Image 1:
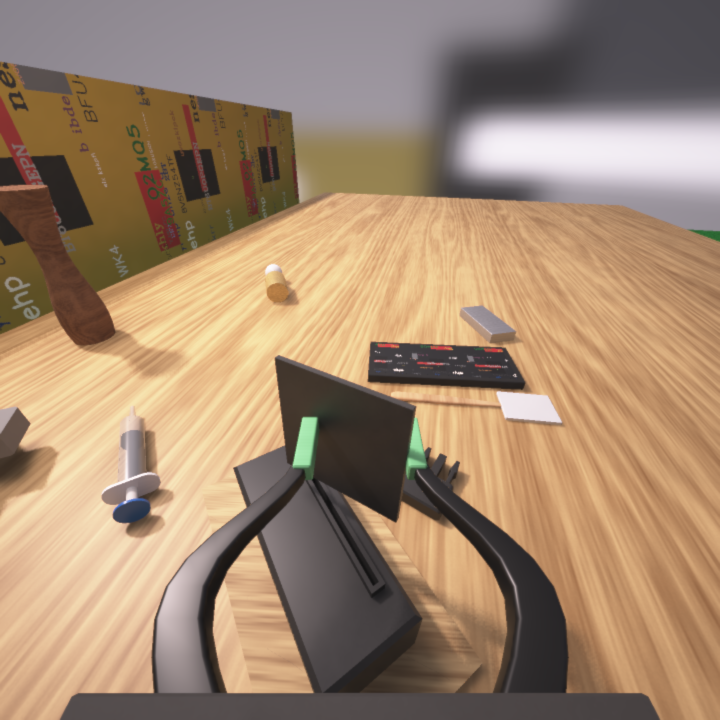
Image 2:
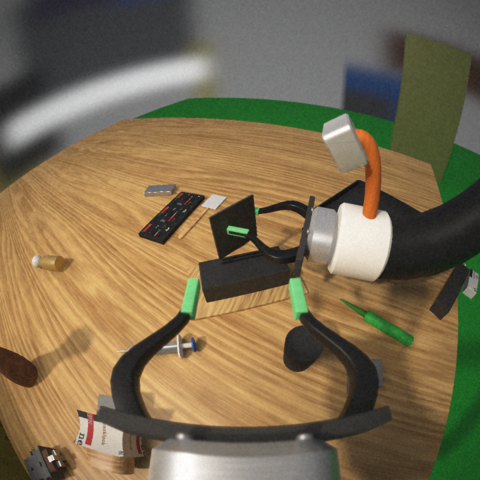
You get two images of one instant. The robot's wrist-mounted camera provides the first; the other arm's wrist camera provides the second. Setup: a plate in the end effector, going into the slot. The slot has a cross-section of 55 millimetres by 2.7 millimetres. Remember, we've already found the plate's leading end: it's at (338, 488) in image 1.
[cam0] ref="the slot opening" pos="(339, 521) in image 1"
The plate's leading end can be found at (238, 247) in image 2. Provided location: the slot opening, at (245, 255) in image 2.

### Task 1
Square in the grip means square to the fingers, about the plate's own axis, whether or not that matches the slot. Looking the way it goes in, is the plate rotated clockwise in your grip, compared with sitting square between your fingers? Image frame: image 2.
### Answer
Yes
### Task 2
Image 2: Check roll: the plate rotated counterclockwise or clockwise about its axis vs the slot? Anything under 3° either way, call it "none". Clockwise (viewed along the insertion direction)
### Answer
counterclockwise
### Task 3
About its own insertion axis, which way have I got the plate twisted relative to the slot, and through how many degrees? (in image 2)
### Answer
Counterclockwise, through 27 degrees.
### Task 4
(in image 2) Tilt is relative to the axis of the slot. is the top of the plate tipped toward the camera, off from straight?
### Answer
no
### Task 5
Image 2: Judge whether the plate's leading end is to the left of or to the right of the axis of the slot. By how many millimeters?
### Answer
left, 7 mm
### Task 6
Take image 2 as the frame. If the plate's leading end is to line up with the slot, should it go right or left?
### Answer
right
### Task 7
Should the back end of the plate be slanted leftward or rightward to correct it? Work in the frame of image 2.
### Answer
It should be slanted rightward.
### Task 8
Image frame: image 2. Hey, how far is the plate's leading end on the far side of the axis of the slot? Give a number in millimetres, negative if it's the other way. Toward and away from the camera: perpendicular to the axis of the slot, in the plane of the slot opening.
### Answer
3
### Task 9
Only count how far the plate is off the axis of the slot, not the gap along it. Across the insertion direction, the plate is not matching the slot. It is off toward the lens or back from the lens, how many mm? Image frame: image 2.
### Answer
Back from the lens, 3 mm.
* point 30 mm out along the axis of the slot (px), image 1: (337, 478)
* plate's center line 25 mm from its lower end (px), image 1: (338, 446)
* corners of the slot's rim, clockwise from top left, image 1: (308, 475), (313, 472), (379, 581), (373, 586)
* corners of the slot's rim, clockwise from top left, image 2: (222, 259), (268, 249), (268, 251), (222, 261)
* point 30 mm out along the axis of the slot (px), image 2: (244, 236)
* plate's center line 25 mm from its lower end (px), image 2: (236, 230)
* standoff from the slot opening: 12 mm
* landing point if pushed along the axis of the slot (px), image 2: (239, 254)
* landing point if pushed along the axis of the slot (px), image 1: (339, 504)
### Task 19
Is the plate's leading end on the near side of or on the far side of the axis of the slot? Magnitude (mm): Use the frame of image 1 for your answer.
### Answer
far side, 8 mm
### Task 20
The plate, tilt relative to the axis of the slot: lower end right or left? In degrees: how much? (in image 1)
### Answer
left, 2°
